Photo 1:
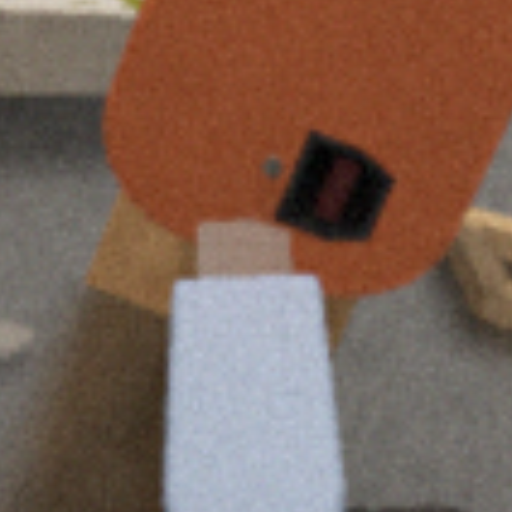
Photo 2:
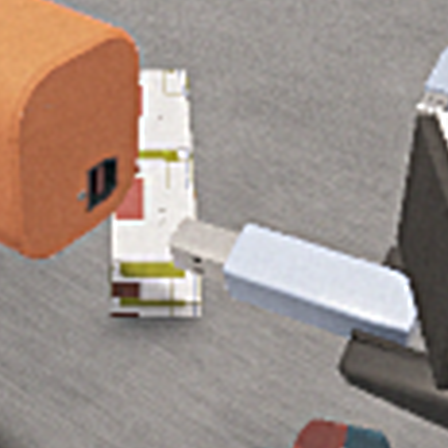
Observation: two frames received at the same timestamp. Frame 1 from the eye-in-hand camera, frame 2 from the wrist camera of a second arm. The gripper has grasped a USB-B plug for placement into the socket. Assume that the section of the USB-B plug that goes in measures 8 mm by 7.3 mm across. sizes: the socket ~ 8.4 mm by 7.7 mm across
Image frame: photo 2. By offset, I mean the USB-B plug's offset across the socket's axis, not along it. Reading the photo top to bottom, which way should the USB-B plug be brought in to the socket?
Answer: Toward the top
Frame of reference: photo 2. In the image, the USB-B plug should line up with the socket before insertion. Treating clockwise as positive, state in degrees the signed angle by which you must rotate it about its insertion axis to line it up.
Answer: +22.6°
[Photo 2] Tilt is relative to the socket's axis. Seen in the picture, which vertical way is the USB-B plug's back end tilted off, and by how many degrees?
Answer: Up, 6.8°
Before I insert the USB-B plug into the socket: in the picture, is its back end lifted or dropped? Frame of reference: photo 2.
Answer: Lifted
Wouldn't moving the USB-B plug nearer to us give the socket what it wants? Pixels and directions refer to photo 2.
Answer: No
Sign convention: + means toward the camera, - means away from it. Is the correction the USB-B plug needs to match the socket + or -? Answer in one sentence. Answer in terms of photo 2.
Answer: The correction is -.
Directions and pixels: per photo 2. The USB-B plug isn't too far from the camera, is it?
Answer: No, it isn't.
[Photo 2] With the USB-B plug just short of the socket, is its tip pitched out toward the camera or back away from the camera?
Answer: Out toward the camera
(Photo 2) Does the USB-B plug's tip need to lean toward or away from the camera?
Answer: It needs to lean away from the camera.
